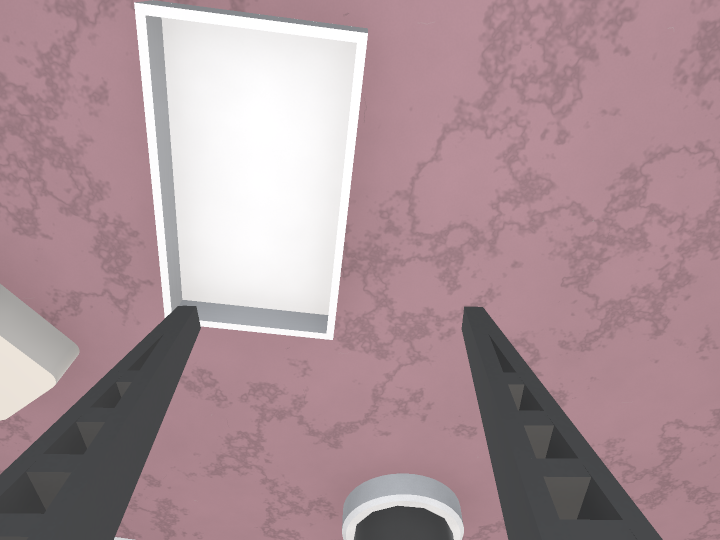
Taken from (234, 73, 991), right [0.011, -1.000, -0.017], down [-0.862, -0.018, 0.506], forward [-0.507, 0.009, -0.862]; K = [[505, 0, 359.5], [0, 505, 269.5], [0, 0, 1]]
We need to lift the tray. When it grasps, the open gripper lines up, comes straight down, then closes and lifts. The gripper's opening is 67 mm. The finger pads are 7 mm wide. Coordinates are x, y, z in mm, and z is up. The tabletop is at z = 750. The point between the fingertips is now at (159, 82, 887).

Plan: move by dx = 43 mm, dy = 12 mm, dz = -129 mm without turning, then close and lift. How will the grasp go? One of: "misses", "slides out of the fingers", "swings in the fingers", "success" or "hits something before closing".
success

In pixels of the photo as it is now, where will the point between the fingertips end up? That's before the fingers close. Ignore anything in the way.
(321, 59)

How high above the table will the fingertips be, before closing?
8 mm
